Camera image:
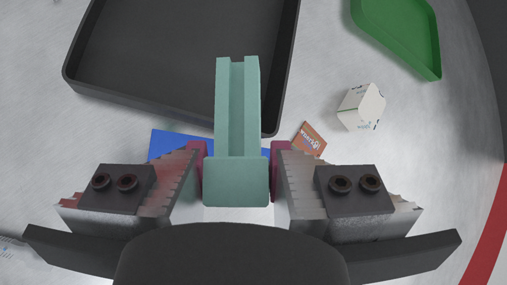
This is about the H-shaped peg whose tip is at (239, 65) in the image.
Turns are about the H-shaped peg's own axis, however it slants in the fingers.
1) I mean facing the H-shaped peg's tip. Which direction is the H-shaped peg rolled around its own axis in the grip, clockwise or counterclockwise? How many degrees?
clockwise, 5°

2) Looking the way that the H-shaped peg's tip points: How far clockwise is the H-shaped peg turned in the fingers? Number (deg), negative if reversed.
-5

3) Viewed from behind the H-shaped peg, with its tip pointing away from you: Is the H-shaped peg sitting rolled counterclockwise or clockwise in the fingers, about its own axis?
counterclockwise
